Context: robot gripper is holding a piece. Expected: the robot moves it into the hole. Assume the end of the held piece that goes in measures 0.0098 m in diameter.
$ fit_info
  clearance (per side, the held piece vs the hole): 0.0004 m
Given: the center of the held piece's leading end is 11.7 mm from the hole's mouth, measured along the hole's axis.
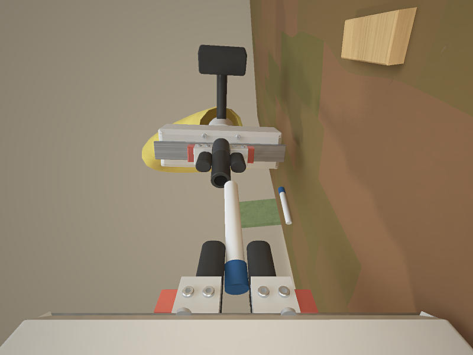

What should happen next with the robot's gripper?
Swing the piece's rear end 2.0 deg to the near side, pivoting on its tip. Shift the piece 7.6 mm left and 5.0 mm to the far side. Then slide it straight in.
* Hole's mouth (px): (220,180)
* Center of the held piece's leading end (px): (230,185)
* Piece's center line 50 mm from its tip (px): (234,244)
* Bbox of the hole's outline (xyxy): [214, 175, 227, 186]
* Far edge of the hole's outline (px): (220,186)
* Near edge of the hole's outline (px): (220,175)
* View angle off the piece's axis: 41.6 deg
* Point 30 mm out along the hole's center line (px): (220,208)
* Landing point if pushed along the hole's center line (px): (230,175)
